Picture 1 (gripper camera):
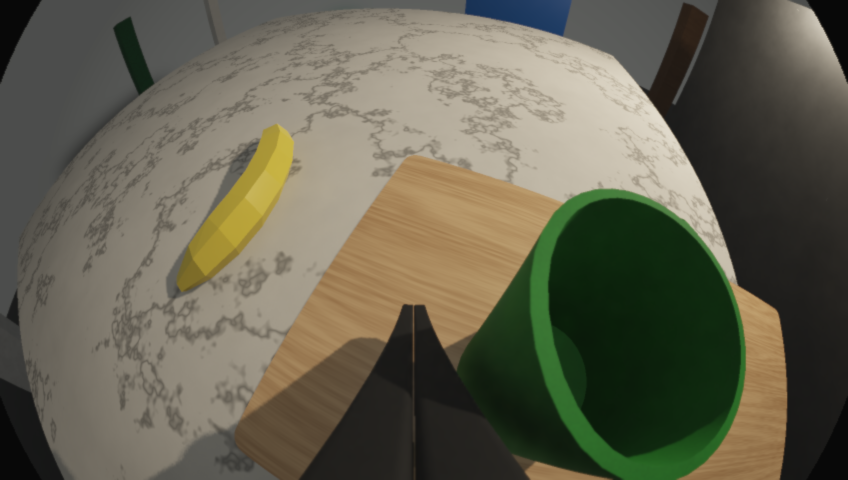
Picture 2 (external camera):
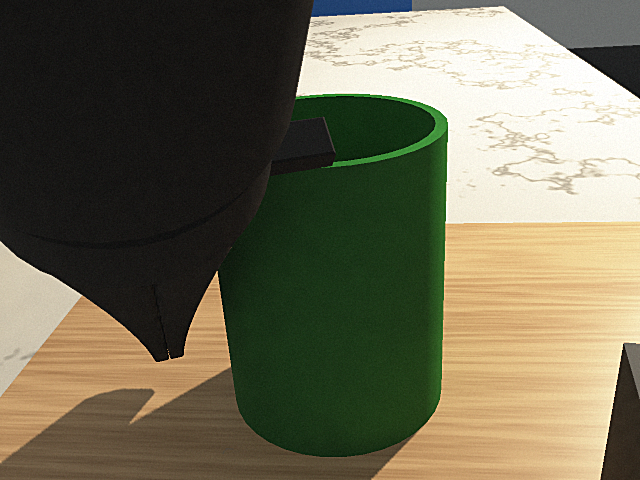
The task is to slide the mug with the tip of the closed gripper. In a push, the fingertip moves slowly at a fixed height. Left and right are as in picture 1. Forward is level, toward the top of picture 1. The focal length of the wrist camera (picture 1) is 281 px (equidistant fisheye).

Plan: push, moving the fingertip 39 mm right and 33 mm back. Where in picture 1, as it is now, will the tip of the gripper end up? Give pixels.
[501, 386]

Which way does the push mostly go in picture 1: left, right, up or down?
right

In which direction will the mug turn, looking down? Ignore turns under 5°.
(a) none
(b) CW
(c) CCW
c
